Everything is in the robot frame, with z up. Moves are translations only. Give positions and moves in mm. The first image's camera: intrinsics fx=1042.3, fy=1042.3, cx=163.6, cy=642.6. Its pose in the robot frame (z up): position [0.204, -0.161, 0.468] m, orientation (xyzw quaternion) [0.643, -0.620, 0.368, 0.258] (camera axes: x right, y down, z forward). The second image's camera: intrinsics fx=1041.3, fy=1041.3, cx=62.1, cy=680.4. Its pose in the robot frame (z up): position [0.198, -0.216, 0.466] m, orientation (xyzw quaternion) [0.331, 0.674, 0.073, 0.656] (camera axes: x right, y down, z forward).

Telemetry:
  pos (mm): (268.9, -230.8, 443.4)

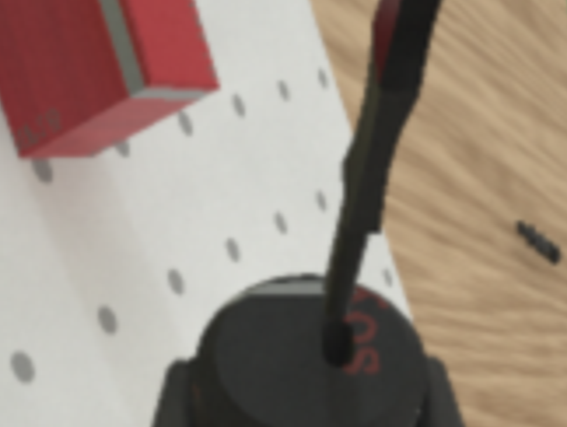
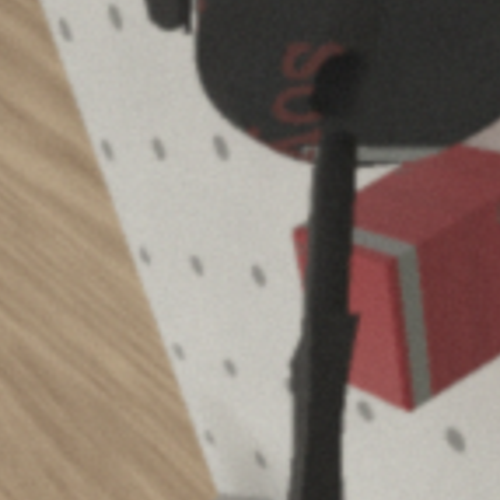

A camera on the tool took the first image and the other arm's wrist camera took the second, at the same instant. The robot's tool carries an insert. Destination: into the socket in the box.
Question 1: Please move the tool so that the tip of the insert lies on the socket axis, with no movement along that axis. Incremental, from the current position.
(-3.6, 0.5, 0.7)
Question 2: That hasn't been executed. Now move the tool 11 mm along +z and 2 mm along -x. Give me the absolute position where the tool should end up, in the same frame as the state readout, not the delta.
(266.9, -230.8, 454.4)
